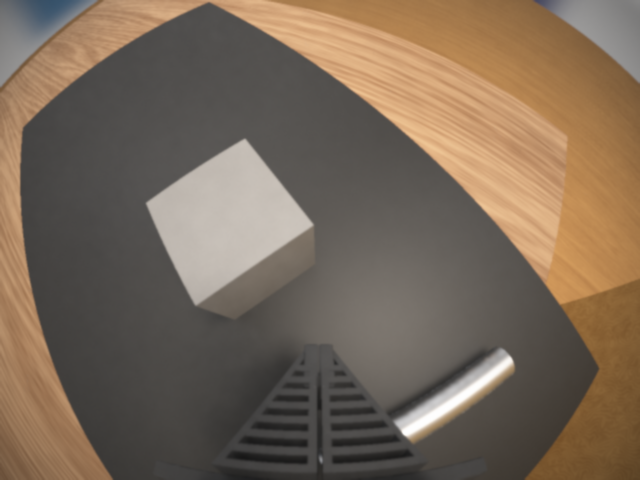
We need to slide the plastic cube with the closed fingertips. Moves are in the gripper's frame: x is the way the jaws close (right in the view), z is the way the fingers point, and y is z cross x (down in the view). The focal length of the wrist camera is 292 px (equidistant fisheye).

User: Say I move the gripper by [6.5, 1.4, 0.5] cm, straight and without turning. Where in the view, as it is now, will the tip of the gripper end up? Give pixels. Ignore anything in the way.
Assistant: [452, 357]

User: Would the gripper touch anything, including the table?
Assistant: No
